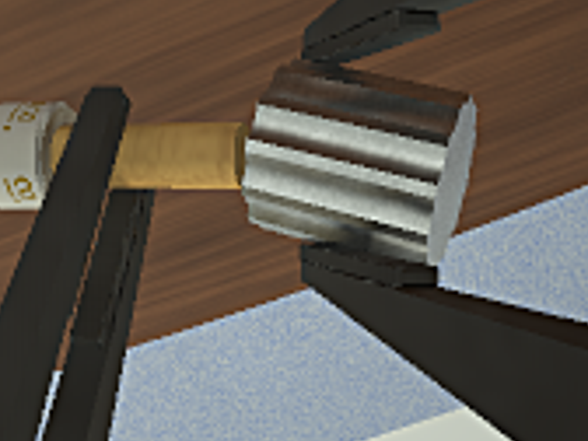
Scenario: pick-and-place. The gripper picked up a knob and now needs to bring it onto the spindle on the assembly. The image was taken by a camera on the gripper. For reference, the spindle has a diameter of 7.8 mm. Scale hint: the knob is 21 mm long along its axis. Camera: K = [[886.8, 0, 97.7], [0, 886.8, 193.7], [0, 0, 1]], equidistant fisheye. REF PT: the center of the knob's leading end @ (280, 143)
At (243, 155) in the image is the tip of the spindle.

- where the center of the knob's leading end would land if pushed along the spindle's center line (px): (244, 143)
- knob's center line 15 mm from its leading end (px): (403, 173)
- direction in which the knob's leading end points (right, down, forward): [-0.82, -0.24, 0.52]
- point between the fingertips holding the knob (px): (316, 155)
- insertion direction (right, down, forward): [-0.90, -0.02, 0.44]
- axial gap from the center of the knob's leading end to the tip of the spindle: 4.3 mm

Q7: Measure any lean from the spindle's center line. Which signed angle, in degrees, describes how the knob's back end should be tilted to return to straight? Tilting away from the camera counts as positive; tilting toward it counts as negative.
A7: +7°

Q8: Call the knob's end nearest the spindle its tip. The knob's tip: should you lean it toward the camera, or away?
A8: toward
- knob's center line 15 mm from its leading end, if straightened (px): (409, 143)
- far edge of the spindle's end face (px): (252, 155)
